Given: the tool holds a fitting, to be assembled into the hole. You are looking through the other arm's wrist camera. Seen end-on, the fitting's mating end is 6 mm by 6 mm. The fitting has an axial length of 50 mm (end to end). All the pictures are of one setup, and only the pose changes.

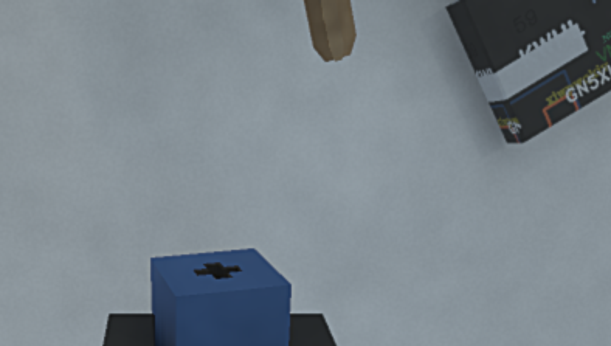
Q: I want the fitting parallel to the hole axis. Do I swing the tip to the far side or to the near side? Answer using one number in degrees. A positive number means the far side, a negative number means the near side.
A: -6
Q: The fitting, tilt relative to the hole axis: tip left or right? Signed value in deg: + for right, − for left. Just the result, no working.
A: 15
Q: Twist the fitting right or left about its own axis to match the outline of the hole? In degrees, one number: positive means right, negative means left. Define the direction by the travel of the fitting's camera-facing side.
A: 18
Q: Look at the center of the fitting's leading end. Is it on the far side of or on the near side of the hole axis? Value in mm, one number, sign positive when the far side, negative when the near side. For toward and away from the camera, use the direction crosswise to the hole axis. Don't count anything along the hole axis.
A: 14

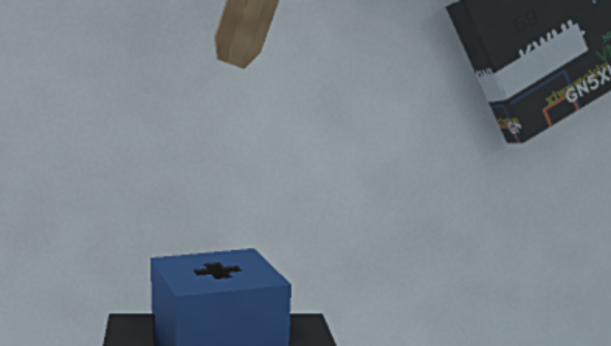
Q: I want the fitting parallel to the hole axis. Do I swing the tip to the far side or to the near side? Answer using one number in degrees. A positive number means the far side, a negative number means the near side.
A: 8
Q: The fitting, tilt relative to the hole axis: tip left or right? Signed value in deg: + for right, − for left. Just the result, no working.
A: -19
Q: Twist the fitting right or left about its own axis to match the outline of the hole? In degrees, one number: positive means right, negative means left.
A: 9
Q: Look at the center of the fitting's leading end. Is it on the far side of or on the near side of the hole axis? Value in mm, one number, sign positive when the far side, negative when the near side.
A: -2

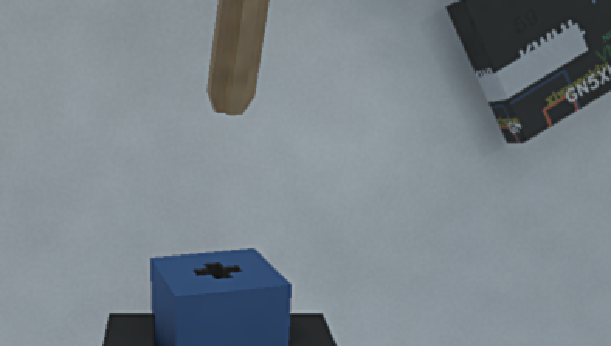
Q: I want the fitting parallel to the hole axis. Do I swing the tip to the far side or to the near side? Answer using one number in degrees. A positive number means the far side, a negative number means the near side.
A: 2
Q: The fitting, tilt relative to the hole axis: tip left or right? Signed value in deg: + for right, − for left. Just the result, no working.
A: -7
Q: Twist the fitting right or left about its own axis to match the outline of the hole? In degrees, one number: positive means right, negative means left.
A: 0
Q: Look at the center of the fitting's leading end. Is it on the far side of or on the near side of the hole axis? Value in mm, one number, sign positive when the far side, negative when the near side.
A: -2

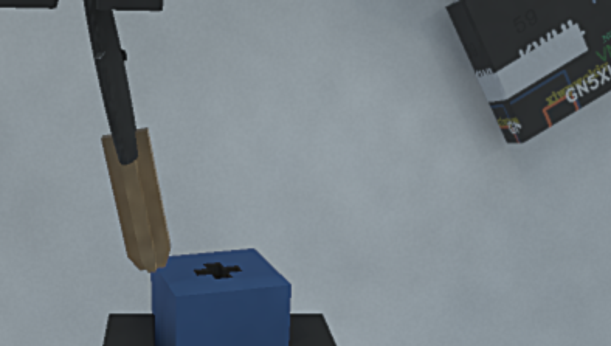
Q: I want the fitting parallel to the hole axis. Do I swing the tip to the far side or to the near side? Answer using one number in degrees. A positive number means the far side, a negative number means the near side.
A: -2
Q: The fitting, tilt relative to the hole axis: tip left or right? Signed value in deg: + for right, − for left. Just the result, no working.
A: 10
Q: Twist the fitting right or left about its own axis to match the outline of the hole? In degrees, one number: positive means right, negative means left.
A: 16
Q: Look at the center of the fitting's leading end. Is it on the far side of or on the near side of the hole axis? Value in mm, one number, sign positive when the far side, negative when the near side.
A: -5

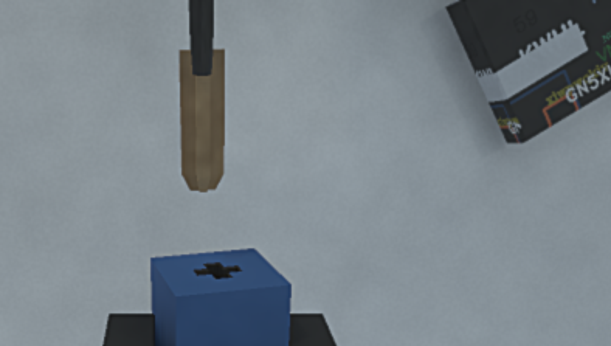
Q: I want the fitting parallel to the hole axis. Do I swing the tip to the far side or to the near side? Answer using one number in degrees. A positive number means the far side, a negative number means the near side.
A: 2
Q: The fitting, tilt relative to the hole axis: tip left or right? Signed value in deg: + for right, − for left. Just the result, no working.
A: 1
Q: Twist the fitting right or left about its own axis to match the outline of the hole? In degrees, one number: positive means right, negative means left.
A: 12
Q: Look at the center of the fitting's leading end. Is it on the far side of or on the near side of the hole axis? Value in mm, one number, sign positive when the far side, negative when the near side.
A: 4

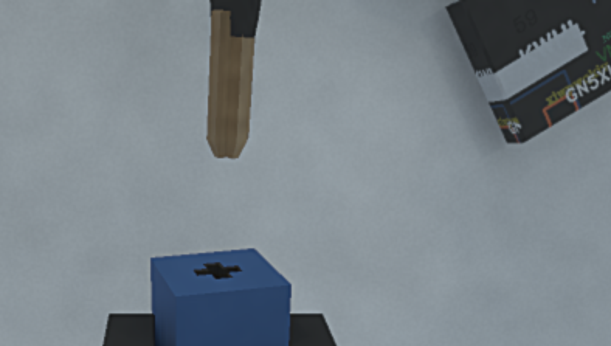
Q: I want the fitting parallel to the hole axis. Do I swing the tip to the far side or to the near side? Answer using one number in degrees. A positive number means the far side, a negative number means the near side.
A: 1
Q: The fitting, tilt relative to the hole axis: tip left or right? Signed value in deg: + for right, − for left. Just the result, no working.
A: -2
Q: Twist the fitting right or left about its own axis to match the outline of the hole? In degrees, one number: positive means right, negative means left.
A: -22
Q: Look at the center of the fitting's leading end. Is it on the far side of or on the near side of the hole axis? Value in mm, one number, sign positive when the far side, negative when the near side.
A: 3

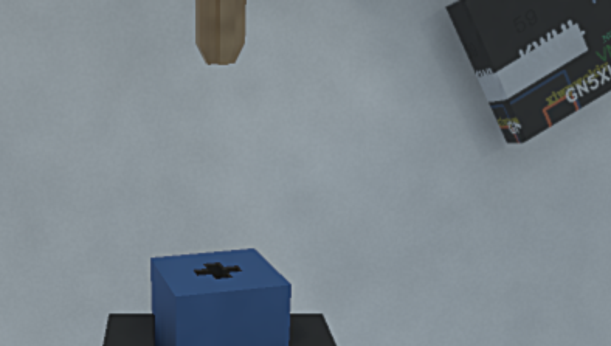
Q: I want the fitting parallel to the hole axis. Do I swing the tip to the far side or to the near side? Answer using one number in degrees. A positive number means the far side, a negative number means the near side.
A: 0
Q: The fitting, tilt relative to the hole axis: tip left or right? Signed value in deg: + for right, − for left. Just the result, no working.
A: 0
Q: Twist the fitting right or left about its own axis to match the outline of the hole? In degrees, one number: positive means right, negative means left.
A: 0
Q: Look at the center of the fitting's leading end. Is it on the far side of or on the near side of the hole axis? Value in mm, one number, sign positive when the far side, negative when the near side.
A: 0

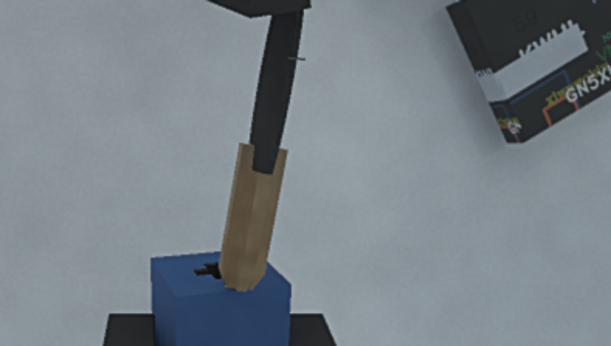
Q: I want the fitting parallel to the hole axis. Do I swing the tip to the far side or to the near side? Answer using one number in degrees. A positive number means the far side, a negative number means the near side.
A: 8
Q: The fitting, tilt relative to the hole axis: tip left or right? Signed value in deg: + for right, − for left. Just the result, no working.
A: -9
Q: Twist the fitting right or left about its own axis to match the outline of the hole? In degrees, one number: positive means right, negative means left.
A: 4
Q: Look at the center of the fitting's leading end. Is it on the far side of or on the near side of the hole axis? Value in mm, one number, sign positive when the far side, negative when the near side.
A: -8
